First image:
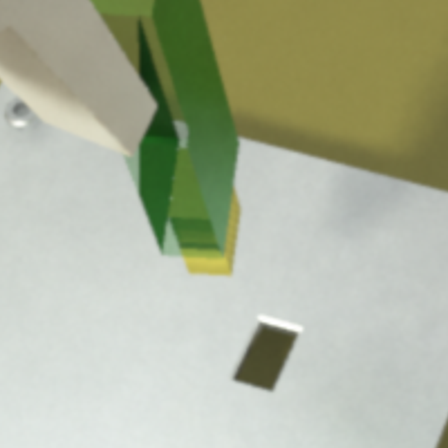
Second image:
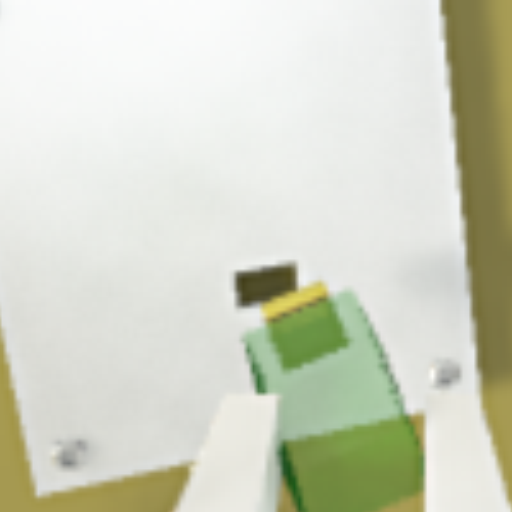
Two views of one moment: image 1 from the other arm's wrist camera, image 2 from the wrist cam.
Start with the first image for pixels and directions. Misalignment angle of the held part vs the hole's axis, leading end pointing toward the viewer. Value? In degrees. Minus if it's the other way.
-5
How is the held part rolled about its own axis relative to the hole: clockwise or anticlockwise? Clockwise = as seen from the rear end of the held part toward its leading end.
anticlockwise
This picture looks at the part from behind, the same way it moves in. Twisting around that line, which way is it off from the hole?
Counterclockwise.
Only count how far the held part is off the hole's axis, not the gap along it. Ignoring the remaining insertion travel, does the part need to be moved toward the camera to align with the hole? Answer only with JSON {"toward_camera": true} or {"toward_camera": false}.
{"toward_camera": true}
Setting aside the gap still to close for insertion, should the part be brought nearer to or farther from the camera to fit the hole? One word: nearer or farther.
nearer
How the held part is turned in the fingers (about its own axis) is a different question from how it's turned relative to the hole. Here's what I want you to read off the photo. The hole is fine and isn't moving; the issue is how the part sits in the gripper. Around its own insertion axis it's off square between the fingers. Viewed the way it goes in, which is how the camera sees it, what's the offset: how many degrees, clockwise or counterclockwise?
20 degrees counterclockwise
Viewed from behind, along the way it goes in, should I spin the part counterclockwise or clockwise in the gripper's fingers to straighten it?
clockwise
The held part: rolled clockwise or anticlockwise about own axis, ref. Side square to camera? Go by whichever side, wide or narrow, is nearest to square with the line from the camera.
clockwise
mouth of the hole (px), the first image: (265,353)
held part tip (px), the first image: (215,243)
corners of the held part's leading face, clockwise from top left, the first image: (200,210), (240,212), (231,276), (190,273)
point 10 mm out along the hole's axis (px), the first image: (252,307)
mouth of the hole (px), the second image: (268,286)
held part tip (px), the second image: (298,307)
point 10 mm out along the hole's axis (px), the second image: (280,307)
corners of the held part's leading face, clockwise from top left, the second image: (262,304), (321,279), (334,309), (275,335)
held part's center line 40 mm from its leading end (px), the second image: (348,446)
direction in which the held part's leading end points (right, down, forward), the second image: [-0.20, -0.31, 0.93]
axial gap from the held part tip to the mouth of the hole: 20 mm
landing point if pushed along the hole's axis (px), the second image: (270,265)
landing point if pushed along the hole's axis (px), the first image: (245,341)
